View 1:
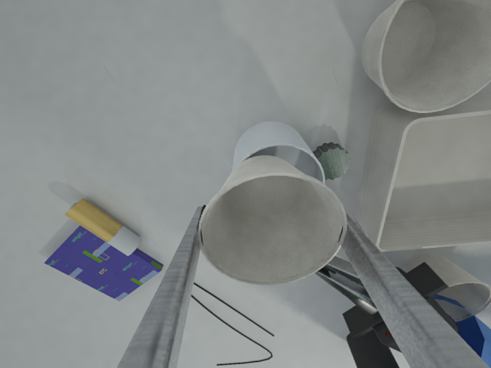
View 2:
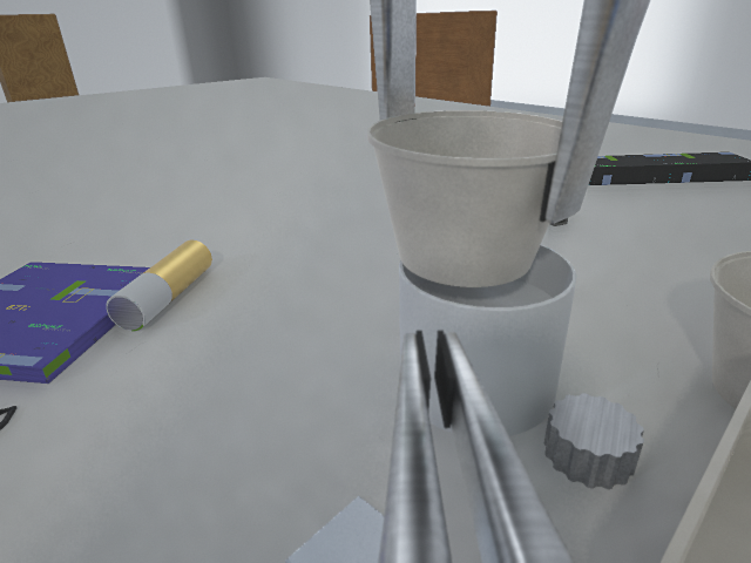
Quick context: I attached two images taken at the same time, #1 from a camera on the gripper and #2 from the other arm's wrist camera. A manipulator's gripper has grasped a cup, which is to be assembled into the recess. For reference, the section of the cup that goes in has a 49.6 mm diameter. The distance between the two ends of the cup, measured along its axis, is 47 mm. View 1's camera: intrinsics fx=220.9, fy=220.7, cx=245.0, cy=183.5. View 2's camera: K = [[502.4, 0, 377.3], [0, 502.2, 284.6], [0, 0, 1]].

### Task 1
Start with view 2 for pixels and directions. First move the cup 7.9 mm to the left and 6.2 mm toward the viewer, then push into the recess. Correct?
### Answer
Not yet. That move goes the wrong way. Shift the cup 7.9 mm to the right and 6.2 mm toward the viewer. Then guide it straight in.

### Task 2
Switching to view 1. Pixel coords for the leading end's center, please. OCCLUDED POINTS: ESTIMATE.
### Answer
(262, 189)

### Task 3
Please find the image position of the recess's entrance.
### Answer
(277, 188)

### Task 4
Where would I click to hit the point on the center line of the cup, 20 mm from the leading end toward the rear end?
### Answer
(266, 206)

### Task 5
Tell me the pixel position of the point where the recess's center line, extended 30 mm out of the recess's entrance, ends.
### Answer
(284, 215)

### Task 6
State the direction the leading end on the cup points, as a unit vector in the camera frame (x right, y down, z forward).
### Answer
[-0.03, -0.49, 0.87]

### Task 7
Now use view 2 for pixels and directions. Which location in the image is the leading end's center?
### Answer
(464, 255)

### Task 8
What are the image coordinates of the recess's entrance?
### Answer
(485, 265)

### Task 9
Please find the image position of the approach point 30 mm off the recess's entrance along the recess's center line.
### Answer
(491, 186)

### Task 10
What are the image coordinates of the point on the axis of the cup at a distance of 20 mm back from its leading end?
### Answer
(468, 205)

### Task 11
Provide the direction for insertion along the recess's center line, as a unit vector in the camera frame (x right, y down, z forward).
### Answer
[0.03, 0.88, 0.47]

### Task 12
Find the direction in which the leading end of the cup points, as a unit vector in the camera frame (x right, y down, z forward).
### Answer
[0.01, 0.87, 0.49]

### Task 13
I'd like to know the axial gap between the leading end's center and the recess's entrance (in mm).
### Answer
0.8

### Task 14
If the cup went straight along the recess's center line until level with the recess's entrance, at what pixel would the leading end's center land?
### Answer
(464, 257)

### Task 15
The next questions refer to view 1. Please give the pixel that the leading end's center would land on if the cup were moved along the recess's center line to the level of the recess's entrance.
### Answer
(262, 188)
